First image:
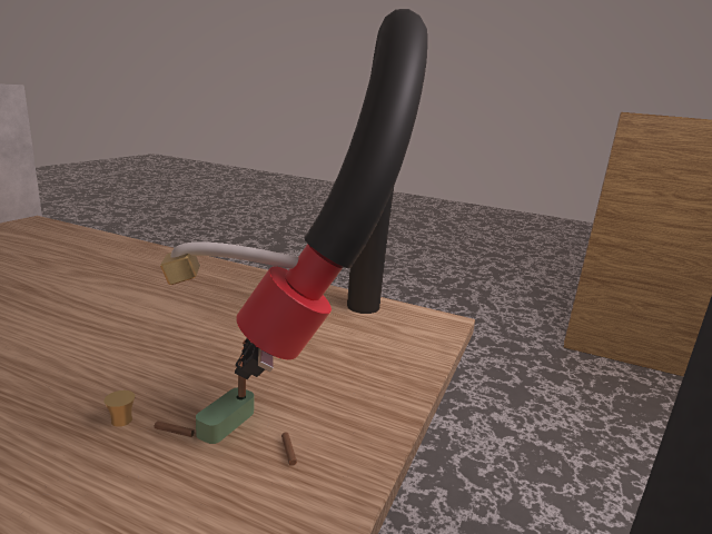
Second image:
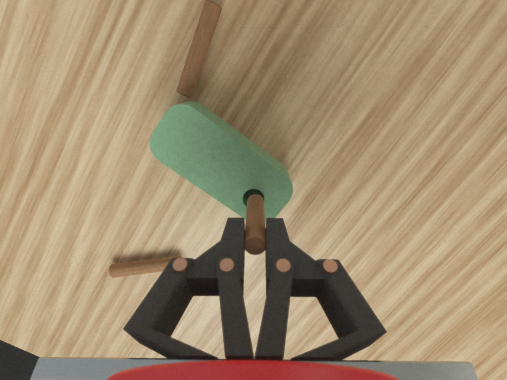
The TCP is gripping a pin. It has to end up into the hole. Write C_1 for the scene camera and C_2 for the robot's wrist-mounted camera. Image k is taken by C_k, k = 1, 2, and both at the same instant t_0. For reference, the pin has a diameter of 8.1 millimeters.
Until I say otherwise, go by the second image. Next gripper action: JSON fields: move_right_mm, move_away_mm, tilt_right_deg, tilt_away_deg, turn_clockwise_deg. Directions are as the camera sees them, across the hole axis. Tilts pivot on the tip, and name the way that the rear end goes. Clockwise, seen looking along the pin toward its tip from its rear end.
{"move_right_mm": -0.9, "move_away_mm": -0.8, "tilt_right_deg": 0, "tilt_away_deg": 0, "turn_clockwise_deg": 0}
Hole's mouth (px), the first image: (241, 397)
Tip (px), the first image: (242, 395)
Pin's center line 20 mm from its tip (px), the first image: (242, 380)
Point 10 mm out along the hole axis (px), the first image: (241, 389)
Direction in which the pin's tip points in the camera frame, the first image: [-0.08, 0.94, 0.34]
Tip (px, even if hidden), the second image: (255, 201)
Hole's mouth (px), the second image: (253, 199)
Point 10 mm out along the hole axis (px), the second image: (253, 206)
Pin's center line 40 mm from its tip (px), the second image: (255, 241)
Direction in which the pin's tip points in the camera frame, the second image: [0.01, -0.33, 0.94]
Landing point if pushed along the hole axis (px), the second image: (255, 200)
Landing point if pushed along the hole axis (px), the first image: (242, 396)
